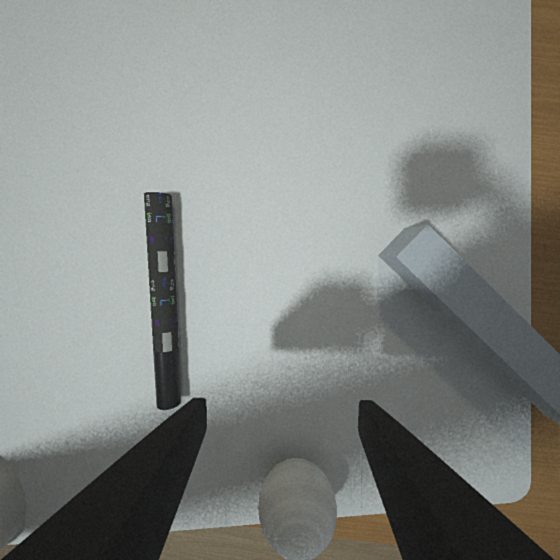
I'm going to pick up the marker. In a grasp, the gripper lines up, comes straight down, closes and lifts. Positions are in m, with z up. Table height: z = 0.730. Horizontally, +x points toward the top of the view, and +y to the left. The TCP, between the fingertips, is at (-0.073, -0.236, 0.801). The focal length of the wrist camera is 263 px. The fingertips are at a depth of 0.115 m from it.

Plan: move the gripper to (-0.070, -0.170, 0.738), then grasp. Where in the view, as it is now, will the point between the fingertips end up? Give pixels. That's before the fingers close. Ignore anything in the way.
(185, 350)

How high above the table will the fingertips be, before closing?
0.008 m

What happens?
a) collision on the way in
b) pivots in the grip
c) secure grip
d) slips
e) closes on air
c

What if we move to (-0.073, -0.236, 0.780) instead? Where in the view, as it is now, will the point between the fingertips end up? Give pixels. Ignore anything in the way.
(282, 389)

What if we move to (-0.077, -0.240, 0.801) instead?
(290, 423)

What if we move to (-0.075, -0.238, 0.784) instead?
(287, 396)

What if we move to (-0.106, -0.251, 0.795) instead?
(314, 470)

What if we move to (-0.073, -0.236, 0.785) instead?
(282, 393)

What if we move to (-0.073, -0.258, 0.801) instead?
(333, 414)

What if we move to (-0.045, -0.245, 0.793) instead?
(302, 344)
